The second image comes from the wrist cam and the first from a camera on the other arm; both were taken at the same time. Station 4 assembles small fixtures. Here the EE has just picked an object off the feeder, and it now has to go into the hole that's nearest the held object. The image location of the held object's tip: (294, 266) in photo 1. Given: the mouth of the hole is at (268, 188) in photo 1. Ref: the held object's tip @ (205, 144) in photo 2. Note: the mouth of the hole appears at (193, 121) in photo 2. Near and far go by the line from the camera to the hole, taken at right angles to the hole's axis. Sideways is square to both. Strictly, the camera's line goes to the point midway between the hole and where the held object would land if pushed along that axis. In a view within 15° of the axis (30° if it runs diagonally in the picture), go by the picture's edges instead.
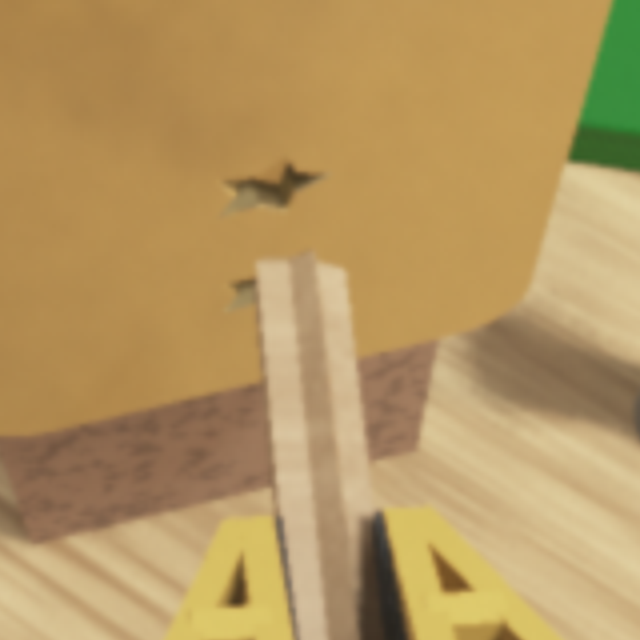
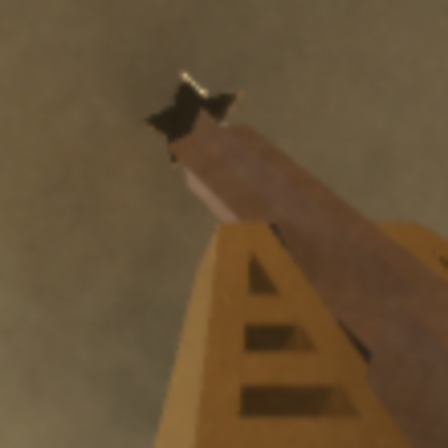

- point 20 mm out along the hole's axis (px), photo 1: (331, 405)
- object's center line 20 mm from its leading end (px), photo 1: (319, 501)
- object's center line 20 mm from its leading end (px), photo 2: (294, 226)
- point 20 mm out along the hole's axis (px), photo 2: (236, 192)
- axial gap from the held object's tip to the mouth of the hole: 7.5 mm
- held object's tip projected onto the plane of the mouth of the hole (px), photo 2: (190, 120)
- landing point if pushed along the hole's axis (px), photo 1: (272, 188)
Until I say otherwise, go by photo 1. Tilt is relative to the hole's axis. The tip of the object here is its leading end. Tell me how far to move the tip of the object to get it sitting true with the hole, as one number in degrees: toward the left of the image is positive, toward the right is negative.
9°
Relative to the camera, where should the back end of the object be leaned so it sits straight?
Away from the camera
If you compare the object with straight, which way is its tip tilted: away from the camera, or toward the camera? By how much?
Away from the camera, 2 degrees
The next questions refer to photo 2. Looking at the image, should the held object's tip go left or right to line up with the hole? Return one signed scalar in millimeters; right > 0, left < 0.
0.2
